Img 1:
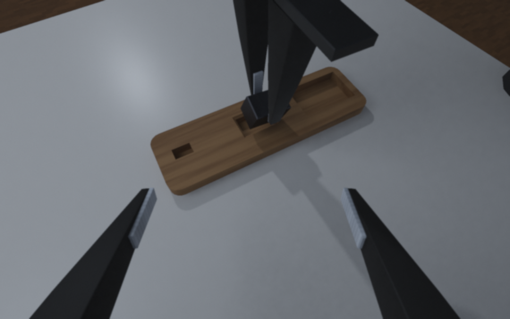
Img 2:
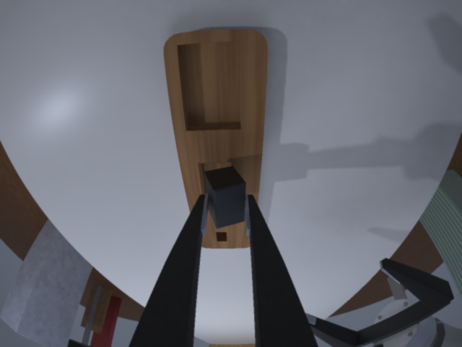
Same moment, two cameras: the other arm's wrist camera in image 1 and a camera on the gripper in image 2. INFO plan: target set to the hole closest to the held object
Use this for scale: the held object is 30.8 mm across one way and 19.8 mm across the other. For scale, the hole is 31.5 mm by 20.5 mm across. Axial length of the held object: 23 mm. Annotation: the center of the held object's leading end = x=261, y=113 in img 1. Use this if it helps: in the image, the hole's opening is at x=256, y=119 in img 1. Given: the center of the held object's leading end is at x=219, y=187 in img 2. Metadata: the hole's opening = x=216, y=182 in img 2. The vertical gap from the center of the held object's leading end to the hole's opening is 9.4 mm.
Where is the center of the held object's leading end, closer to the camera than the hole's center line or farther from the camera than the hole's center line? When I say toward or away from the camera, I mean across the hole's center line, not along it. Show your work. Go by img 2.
Img 2: leading end at x=219, y=187, hole at x=216, y=182
Img 1: leading end at x=261, y=113, hole at x=256, y=119
Let g be the gap along the axis, d the offset away from img 2's camera, and s the offset to the right in img 2
s ≈ 2.0 mm
In img 2 it looks 3.5 mm out along the axis: 0.63 g + 0.77 d - 0.01 s = 3.5
In img 1 it looks 5.3 mm out along the axis: 0.61 g - 0.31 d - 0.73 s = 5.3
Solving: g = 9.5 mm, d = -3.2 mm
=> Closer
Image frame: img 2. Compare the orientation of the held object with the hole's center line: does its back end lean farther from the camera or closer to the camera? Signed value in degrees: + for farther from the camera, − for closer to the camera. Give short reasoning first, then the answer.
Leading end at x=219, y=187
20 mm back along its center line: x=229, y=204
If it were straight, that would be at x=218, y=208
The difference has a component of 3.1 px closer to the camera
At about 1.12 px/mm, that's 3.1 / 1.12 = 2.8 mm
Its back end leans asin(2.8 / 20) = 8° that way, so its leading end points farther from the camera
=> -8
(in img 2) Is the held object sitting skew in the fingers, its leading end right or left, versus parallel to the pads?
Left
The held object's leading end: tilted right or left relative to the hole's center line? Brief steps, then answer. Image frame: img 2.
Leading end at x=219, y=187
20 mm back along its center line: x=229, y=204
If it were straight, that would be at x=218, y=208
The difference has a component of 10.7 px right
At about 1.62 px/mm, that's 10.7 / 1.62 = 6.6 mm
Its back end leans asin(6.6 / 20) = 19° that way, so its leading end points left
=> Left
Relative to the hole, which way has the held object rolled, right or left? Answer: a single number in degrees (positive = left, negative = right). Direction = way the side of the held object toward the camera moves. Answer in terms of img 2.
-1
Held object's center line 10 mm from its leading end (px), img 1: x=264, y=108
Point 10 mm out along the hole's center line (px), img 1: x=256, y=112
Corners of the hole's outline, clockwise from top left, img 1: x=235, y=118, x=266, y=105, x=277, y=121, x=245, y=135
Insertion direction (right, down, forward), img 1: [-0.01, 0.50, 0.87]
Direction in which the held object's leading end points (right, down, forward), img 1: [-0.26, 0.24, 0.94]
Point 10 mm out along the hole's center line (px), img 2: x=216, y=191
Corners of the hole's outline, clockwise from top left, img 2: x=201, y=164, x=230, y=164, x=231, y=197, x=205, y=197
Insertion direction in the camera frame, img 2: [0.00, -0.60, 0.80]
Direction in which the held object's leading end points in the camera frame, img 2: [-0.34, -0.47, 0.81]
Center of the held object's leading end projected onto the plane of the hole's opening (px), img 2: x=219, y=179
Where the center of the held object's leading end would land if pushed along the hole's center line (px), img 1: x=260, y=120
